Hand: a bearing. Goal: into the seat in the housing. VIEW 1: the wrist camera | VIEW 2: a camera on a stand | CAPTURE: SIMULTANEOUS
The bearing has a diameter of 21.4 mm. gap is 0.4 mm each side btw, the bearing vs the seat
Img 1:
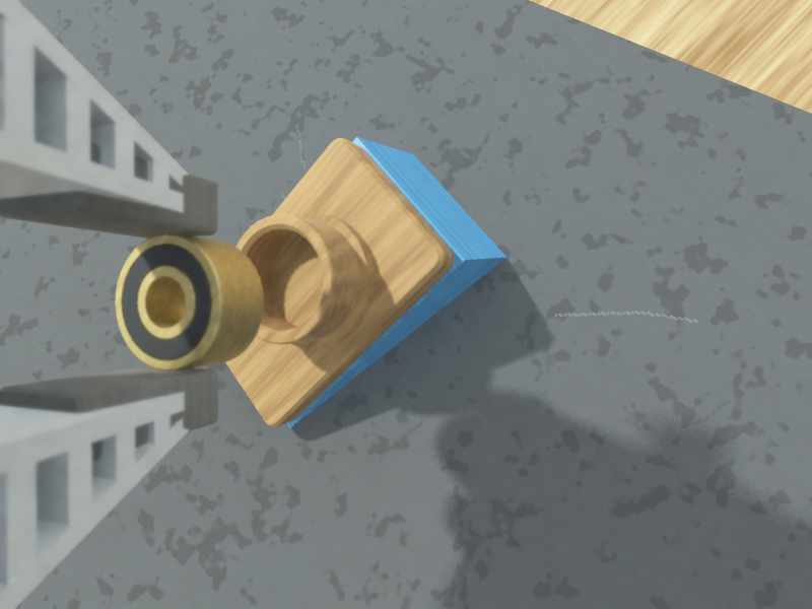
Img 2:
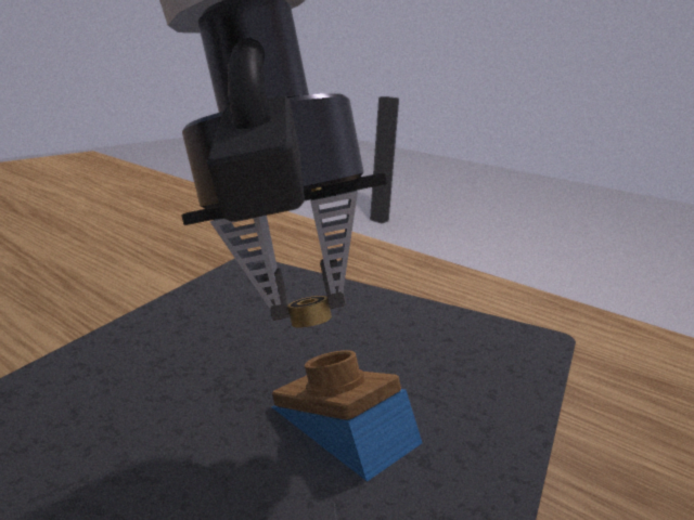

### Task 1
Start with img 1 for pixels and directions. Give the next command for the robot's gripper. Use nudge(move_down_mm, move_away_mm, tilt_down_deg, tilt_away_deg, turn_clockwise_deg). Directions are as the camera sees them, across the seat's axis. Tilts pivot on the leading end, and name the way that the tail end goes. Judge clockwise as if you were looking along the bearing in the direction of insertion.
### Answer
nudge(-4.3, 4.1, 1, 4, 0)
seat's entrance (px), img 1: [277, 279]
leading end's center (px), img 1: [212, 302]
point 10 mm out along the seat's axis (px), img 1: [245, 278]
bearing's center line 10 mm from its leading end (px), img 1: [167, 302]
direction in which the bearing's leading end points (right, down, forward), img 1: [0.36, -0.01, 0.93]
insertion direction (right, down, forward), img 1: [0.43, -0.03, 0.90]
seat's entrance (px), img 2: [329, 358]
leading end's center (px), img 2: [311, 320]
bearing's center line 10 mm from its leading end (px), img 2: [307, 302]
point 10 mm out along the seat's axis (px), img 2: [325, 340]
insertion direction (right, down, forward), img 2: [0.22, 0.97, 0.09]
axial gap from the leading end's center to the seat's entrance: 23.1 mm
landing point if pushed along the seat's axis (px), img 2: [321, 362]
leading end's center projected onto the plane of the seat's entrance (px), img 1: [293, 300]
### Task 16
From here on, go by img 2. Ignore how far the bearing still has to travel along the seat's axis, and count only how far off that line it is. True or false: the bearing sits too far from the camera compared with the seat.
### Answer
False
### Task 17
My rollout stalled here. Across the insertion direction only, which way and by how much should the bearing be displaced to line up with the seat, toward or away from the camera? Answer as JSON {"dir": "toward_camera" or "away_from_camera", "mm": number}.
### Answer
{"dir": "away_from_camera", "mm": 3.7}
